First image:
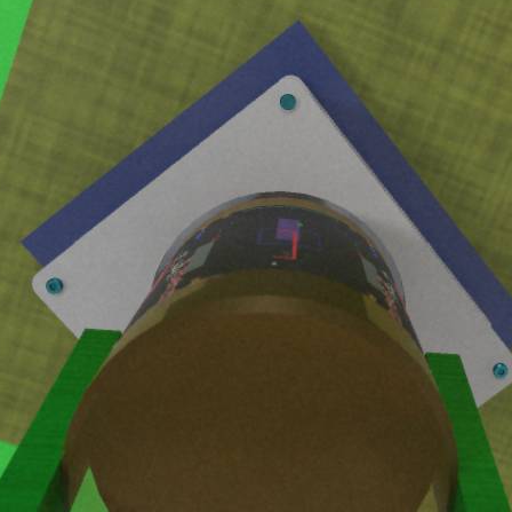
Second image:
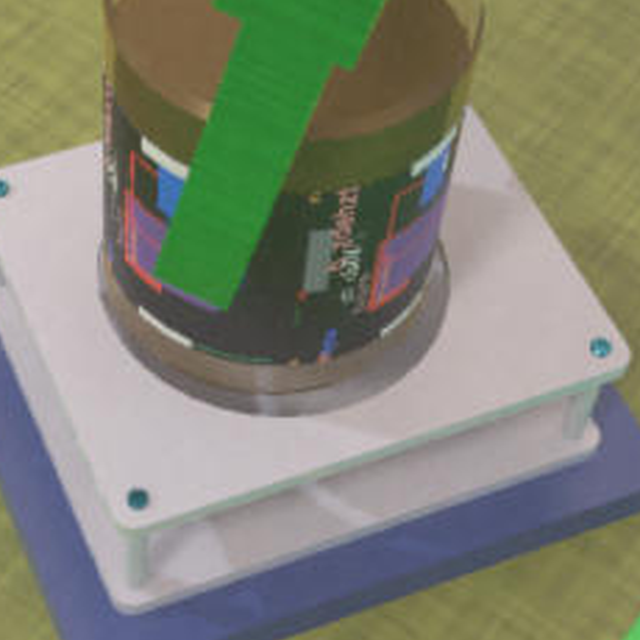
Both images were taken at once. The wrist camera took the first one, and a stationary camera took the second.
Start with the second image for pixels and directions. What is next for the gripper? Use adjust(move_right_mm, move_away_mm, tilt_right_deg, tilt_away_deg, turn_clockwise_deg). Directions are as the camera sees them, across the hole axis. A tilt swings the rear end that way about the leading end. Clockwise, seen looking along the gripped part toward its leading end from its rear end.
adjust(1.8, -0.5, 0, 0, 0)
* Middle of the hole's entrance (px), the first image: (278, 317)
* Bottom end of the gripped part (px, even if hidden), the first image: (279, 311)
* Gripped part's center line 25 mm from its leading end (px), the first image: (275, 351)
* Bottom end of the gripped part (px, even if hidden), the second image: (265, 266)
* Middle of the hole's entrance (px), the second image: (273, 270)
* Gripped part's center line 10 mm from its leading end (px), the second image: (268, 235)
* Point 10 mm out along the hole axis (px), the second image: (277, 239)
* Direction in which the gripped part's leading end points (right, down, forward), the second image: [-0.05, 0.60, 0.80]
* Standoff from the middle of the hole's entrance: 0.2 mm
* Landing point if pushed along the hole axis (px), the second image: (265, 267)
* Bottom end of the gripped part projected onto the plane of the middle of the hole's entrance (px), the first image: (279, 310)
